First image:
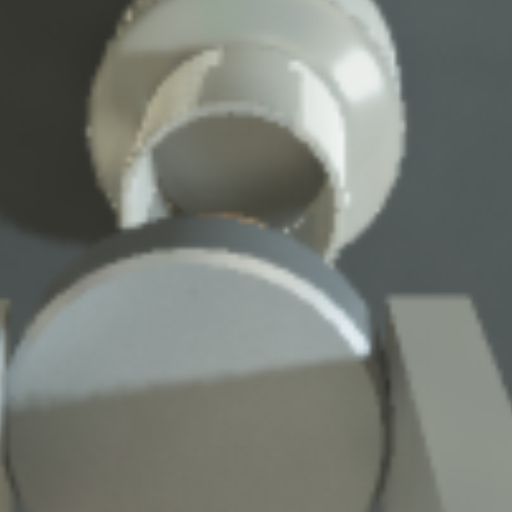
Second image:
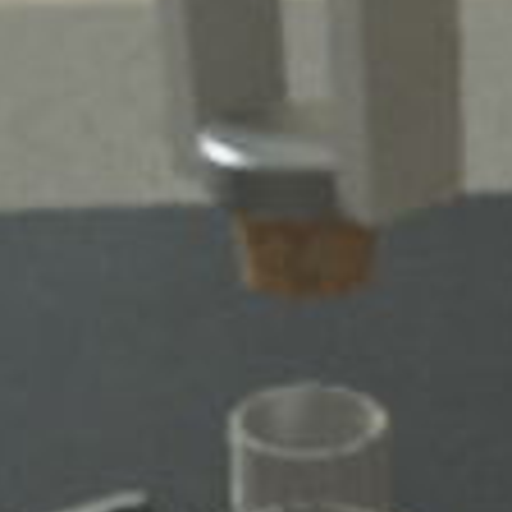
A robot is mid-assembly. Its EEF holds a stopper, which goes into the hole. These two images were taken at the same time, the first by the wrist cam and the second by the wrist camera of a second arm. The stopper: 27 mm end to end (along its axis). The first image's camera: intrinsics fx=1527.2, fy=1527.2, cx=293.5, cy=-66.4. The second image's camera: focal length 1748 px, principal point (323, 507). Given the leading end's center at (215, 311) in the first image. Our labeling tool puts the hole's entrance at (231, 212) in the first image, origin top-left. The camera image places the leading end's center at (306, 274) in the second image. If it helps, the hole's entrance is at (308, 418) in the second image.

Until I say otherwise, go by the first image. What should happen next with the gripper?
It's lined up and straight, so guide it straight in.
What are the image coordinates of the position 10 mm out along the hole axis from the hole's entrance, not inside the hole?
(226, 242)
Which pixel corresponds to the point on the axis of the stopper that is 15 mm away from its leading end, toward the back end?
(204, 378)
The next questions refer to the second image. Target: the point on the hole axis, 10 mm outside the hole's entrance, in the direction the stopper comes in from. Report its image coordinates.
(308, 370)
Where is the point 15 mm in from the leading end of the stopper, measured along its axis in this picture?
(306, 194)
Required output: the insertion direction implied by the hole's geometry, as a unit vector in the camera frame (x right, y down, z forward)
[0.01, 0.87, 0.49]
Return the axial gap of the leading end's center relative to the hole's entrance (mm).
29.0
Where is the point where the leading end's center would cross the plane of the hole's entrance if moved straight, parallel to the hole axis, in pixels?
(308, 418)
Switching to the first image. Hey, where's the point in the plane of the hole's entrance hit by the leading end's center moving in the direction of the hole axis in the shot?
(231, 212)
